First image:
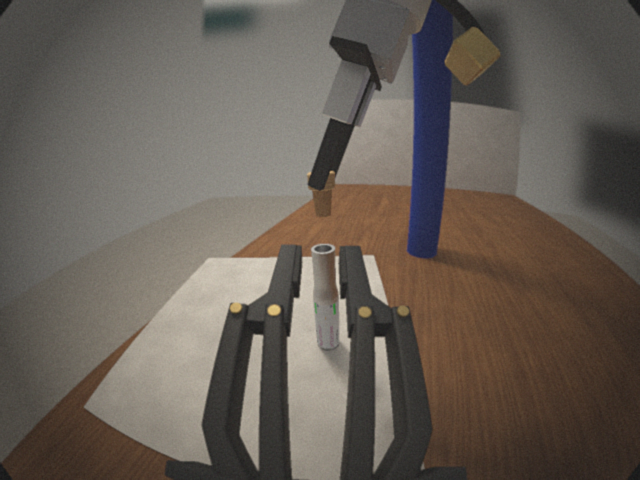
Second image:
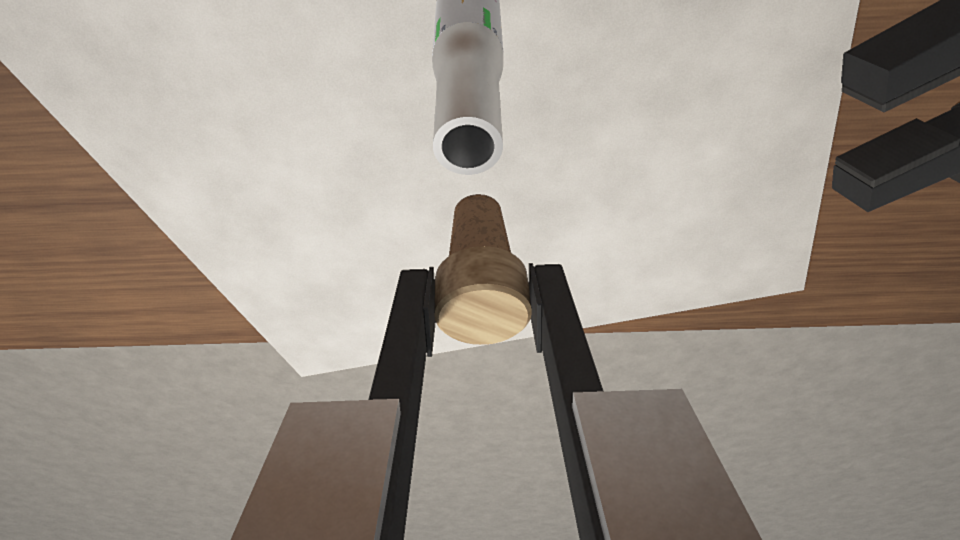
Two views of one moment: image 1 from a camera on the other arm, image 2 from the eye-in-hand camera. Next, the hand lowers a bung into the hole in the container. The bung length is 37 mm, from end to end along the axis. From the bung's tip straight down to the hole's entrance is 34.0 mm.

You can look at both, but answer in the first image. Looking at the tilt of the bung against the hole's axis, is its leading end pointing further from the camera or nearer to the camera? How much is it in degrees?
Further, 1°
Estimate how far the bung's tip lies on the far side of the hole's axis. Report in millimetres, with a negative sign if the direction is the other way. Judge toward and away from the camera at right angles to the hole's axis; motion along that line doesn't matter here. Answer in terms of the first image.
-3.7
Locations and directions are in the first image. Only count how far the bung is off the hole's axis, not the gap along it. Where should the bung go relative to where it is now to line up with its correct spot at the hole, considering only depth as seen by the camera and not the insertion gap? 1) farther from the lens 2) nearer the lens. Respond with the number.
1
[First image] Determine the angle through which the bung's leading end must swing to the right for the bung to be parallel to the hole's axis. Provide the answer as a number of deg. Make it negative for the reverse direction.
0
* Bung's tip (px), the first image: (323, 214)
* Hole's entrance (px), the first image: (323, 248)
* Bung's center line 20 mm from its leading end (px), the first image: (322, 192)
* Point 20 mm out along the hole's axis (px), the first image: (321, 228)
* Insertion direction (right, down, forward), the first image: [0.06, 0.92, 0.38]
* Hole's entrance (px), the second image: (467, 147)
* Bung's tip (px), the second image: (477, 212)
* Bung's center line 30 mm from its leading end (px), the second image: (482, 295)
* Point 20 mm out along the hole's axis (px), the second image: (467, 188)
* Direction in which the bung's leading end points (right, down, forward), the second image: [-0.04, -0.75, 0.66]
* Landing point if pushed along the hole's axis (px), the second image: (476, 138)
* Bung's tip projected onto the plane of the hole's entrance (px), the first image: (325, 250)
